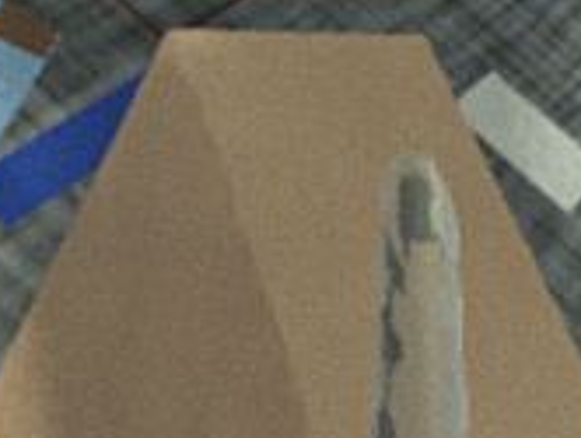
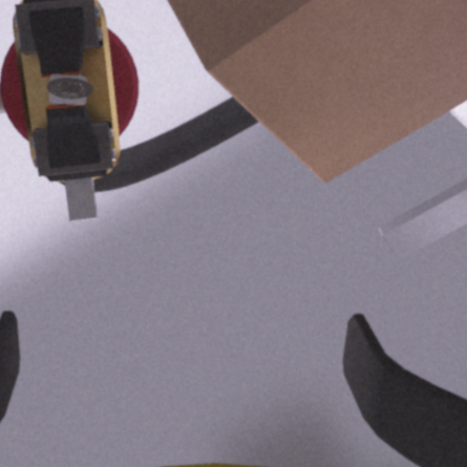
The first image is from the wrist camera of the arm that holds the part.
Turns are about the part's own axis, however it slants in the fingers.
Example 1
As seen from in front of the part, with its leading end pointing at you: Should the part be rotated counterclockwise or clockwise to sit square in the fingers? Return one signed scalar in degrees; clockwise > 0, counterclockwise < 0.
-9.4
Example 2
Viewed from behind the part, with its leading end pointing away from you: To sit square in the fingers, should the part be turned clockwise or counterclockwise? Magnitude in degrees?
9.4° clockwise
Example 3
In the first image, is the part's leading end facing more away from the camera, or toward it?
Away
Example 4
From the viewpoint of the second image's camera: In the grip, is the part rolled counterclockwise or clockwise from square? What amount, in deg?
9.4° clockwise
